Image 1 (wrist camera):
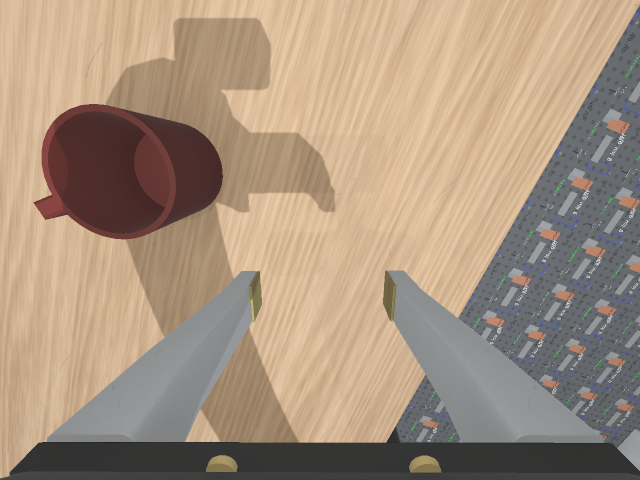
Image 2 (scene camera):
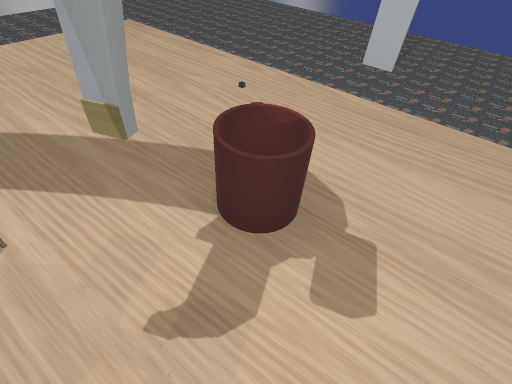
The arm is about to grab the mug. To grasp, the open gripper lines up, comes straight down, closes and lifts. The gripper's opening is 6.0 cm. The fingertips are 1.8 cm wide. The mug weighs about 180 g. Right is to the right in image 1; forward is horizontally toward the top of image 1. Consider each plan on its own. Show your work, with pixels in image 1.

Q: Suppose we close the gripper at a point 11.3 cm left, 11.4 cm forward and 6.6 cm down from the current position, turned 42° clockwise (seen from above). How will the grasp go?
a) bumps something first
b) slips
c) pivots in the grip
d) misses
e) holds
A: Open fingertips: (90, 25) and (177, 102)
Their height above the table: 4.4 cm
Way in: clear.
Between the pads: nothing. They close 0.6 cm to the side of it.
Answer: d

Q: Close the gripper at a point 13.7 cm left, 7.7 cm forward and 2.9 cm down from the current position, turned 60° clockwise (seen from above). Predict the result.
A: Open fingertips: (7, 66) and (96, 175)
Their height above the table: 8.1 cm
Way in: clear.
Between the pads: nothing. They close 0.5 cm short of it.
Answer: The fingers miss it, and close on air.

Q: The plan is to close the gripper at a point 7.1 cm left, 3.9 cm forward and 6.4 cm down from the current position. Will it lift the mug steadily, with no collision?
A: Open fingertips: (172, 190) and (261, 190)
Their height above the table: 4.6 cm
Way in: clear.
The fingers overlap it by 2.9 cm from their tips.
Width at the pads: 0.6 cm
Once gripped, the pads press on it head-on.
Weight: about 180 g
Center of mass: (147, 175), 3.9 cm horizontally from the middle of where it's gripped
The pads can hold that.
Answer: Yes.
